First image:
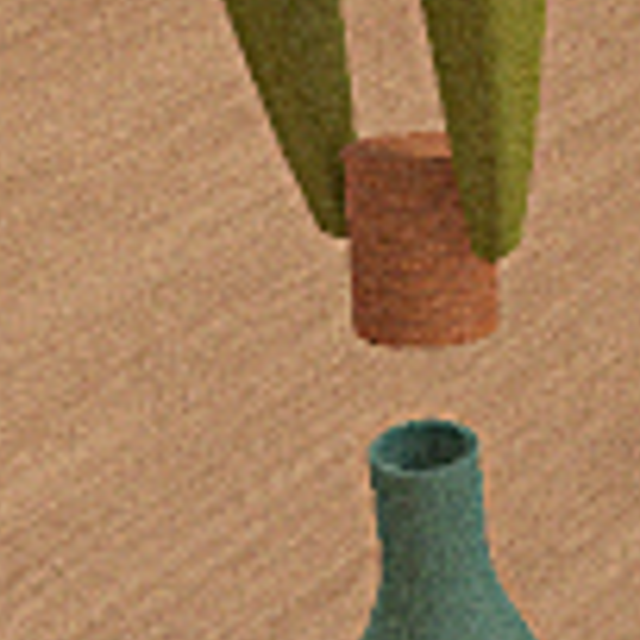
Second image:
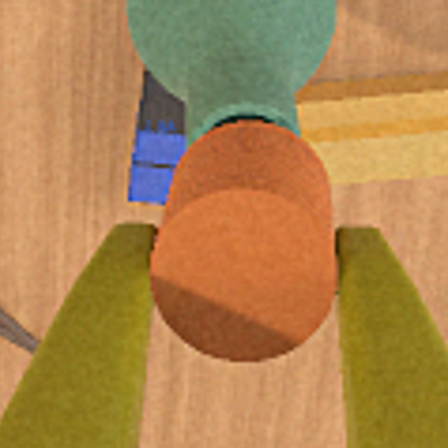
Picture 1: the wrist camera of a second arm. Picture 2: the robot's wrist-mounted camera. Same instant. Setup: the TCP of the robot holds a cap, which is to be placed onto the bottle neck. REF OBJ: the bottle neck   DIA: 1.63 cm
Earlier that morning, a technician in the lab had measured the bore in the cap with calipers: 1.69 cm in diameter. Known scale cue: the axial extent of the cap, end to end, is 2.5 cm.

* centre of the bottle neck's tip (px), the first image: x=422, y=445
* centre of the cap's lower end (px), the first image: x=426, y=329
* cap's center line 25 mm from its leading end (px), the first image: x=418, y=148
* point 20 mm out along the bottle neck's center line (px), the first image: x=409, y=321
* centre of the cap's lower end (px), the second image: x=251, y=197
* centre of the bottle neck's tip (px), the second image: x=245, y=155
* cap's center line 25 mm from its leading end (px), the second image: x=243, y=275
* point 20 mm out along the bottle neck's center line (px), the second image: x=252, y=234
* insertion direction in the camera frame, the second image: [-0.04, -0.43, 0.90]
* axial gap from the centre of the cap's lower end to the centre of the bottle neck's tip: 17 mm
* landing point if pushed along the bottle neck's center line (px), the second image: x=245, y=131
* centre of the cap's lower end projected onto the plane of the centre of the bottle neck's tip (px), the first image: x=436, y=433

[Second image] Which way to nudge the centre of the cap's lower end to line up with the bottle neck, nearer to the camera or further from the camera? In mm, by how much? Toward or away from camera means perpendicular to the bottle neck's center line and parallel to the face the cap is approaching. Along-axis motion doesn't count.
further, 4 mm

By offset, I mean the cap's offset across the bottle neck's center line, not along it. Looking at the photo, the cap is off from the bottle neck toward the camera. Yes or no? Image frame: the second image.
Yes

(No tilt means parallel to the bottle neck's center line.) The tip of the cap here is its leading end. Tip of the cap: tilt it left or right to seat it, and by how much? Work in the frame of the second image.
Left by 4°

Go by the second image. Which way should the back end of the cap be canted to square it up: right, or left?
It should be canted right.

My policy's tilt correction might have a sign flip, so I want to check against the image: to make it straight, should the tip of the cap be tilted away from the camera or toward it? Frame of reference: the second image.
The tip should be tilted toward the camera.
